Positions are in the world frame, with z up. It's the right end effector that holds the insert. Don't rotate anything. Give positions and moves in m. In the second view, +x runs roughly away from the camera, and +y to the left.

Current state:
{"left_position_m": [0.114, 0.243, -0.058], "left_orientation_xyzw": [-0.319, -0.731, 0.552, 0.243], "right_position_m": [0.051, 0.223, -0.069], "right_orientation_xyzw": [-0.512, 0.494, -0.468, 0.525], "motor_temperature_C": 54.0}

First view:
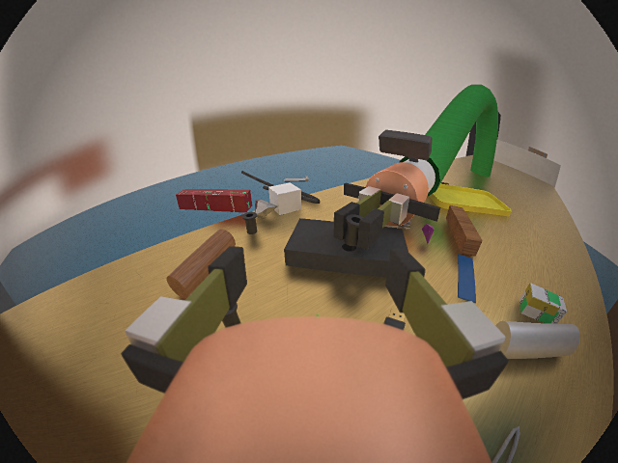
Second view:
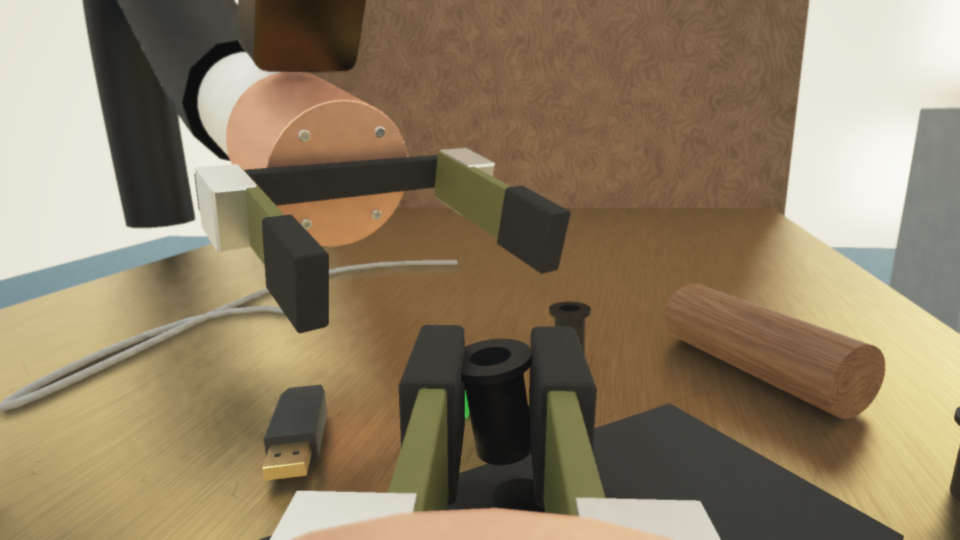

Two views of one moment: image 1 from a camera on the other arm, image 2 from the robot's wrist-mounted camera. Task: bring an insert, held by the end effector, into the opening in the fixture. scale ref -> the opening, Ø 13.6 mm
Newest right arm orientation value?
[-0.512, 0.494, -0.468, 0.525]
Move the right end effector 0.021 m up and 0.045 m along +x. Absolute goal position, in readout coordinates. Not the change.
[0.096, 0.223, -0.048]
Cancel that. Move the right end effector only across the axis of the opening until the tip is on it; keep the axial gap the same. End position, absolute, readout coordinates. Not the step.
[0.047, 0.219, -0.069]
